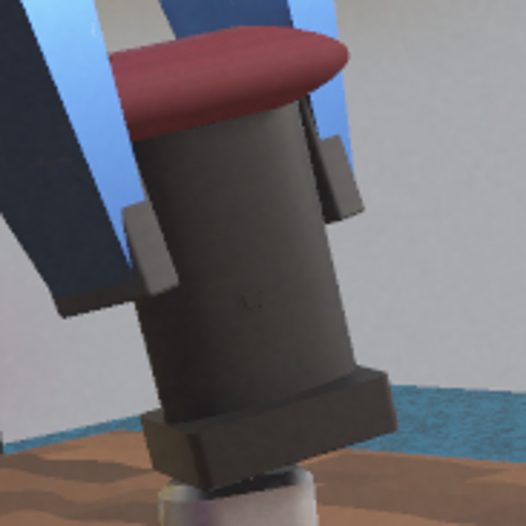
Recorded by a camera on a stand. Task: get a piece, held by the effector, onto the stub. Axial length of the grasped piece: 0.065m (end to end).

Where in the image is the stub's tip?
[235, 473]

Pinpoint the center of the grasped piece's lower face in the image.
[276, 449]

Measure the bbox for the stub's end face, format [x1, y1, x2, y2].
[170, 462, 298, 486]

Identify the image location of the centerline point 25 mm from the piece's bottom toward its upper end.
[239, 299]

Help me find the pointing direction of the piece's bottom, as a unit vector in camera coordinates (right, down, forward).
[0.16, 0.93, 0.34]

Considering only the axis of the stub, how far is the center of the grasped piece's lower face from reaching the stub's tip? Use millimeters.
2.9 mm

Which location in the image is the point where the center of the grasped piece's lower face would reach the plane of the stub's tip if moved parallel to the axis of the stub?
[278, 467]

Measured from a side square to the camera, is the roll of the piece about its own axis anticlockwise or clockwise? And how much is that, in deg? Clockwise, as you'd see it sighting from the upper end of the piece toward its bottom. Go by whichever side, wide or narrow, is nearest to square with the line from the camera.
Anticlockwise, 20.3°

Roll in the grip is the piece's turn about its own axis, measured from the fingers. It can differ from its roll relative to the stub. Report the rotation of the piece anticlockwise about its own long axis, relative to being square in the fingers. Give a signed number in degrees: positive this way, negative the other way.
-28.5

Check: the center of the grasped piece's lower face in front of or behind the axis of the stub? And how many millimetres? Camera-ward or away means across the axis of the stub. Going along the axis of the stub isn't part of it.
Hard to tell from this view: probably between 3.0 mm in front and 8.0 mm behind. A closer look or another angle would help.

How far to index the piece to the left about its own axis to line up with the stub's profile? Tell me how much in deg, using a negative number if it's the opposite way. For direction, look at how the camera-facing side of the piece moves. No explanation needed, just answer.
-3.6

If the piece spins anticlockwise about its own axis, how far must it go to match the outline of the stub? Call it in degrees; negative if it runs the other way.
+3.6

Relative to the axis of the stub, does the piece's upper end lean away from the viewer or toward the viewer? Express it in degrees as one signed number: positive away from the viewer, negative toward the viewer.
-4.0
